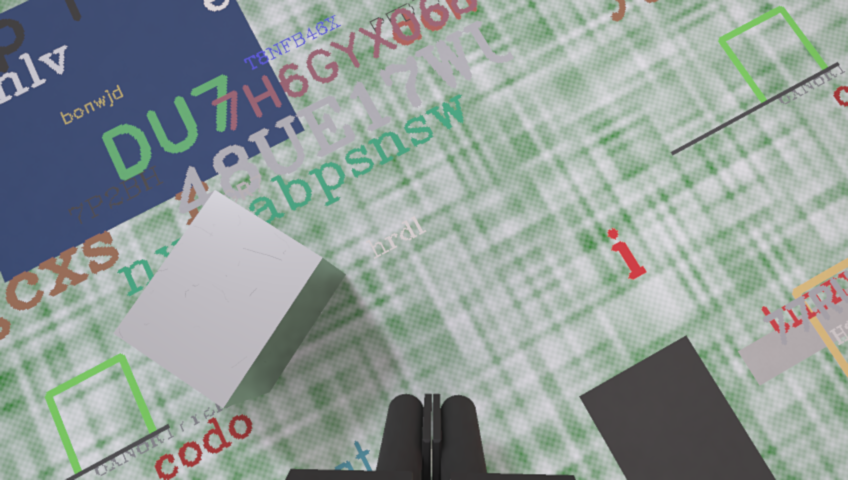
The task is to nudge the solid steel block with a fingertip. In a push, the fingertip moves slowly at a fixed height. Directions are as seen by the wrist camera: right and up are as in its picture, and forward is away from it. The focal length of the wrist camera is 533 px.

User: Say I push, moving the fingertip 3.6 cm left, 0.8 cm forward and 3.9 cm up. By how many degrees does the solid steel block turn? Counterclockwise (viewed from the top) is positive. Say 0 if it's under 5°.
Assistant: 31
